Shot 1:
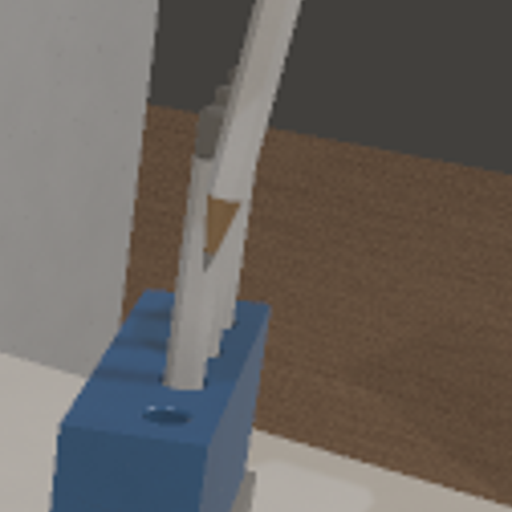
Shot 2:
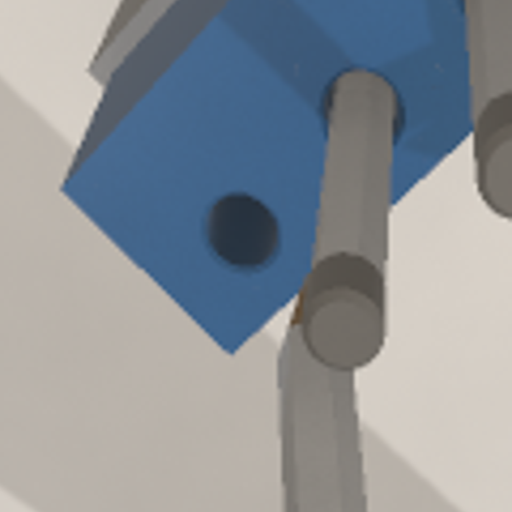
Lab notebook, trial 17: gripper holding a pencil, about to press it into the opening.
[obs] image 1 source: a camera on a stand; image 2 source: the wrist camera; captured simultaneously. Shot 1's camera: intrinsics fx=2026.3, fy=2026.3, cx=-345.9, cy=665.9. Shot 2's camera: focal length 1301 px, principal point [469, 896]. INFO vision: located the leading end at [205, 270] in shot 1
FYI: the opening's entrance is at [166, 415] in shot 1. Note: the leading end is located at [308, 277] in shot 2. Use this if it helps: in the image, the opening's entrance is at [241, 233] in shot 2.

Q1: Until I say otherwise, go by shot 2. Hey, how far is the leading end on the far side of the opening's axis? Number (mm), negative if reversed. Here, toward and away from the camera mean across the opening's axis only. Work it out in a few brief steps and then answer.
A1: Shot 2: leading end at [308, 277], opening at [241, 233]
Shot 1: leading end at [205, 270], opening at [166, 415]
Let g be the gap along the axis, d the offset away from shot 2's camera, and s the offset to the right in shot 2
s ≈ 10.3 mm
In shot 2 it looks 2.5 mm out along the axis: 0.4 g + 0.91 d - 0.05 s = 2.5
In shot 1 it looks 34.3 mm out along the axis: 0.94 g - 0.3 d + 0.15 s = 34.3
Solving: g = 31.5 mm, d = -10.5 mm
=> -10.5
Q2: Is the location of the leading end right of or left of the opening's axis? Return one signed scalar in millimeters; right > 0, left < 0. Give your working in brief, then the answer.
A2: Leading end at [308, 277], opening at [241, 233]
Gap along the axis ≈ 31.4 mm
Pushed straight in, it lands at [320, 183]
Its miss has a component of 69.6 px right
Scale that way ≈ 6.75 px/mm
Offset = 69.6 / 6.75 = 10.3 mm
=> 10.3
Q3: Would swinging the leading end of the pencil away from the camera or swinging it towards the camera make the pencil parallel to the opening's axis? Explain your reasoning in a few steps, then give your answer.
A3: If it were straight, the pencil would be seen about 25° from end-on
It's seen about 29° from end-on
Its tail end leans 29 - 25 = 4° away from the camera, so its leading end points towards the camera
=> Away
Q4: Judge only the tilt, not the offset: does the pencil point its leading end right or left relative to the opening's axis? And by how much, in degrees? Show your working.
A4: Leading end at [308, 277]
30 mm back along its center line: [317, 408]
If it were straight, that would be at [293, 390]
The difference has a component of 27.6 px right
At about 8.41 px/mm, that's 27.6 / 8.41 = 3.3 mm
Its tail end leans asin(3.3 / 30) = 6° that way, so its leading end points left
=> 6° left
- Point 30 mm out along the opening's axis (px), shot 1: [182, 292]
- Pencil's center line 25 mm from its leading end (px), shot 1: [233, 166]
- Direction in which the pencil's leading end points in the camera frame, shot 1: [-0.13, 0.86, 0.49]
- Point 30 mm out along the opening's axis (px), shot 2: [221, 325]
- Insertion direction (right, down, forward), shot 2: [-0.02, -0.76, 0.65]
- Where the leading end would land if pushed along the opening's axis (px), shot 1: [187, 397]
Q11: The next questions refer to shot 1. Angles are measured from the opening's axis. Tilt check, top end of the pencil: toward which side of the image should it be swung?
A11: Left
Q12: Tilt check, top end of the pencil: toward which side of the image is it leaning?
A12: Right
